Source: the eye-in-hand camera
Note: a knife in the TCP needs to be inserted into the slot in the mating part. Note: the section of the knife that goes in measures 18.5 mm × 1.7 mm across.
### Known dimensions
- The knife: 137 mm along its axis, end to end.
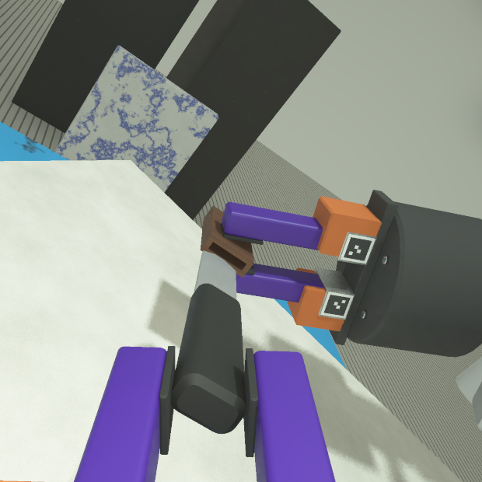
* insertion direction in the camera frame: [0.00, -0.39, 0.92]
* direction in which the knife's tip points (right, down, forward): [0.02, -0.28, 0.96]
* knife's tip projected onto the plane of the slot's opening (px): (219, 249)
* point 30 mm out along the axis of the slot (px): (228, 280)
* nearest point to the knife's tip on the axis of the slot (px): (227, 264)
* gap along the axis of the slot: 11 mm
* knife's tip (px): (219, 257)

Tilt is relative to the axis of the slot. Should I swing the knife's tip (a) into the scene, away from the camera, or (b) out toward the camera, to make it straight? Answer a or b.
b

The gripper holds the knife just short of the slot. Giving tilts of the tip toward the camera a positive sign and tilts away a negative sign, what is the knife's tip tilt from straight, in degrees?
-7°
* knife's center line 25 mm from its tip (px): (218, 272)

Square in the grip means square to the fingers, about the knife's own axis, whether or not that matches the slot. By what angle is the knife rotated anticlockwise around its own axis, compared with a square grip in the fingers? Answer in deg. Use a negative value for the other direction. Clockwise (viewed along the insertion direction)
-31
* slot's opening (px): (227, 256)
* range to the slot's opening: 26.9 cm

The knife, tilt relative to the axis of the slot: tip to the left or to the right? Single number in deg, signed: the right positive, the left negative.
1

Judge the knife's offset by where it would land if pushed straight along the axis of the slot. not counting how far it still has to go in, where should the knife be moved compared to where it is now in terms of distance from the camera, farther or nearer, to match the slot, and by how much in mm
farther, 4 mm

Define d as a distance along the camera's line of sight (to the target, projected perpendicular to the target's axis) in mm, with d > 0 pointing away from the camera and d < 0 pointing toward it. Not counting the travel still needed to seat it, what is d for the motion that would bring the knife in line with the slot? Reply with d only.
4
